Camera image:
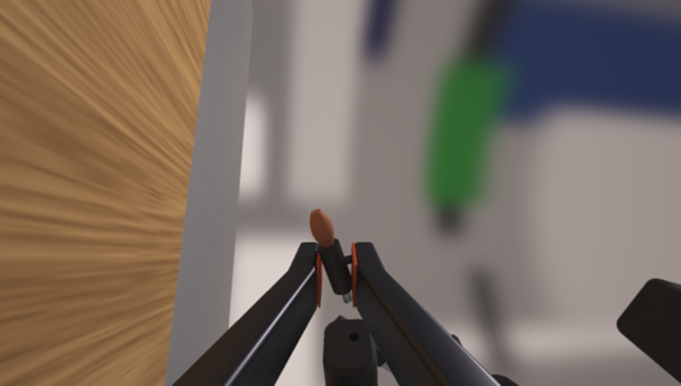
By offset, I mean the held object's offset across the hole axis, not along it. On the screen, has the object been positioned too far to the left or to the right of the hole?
It has been positioned too far to the left.
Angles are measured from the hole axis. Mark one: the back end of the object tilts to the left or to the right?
left
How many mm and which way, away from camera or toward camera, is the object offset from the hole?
5.1 mm toward the camera.
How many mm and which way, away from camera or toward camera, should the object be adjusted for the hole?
5.1 mm away from the camera.
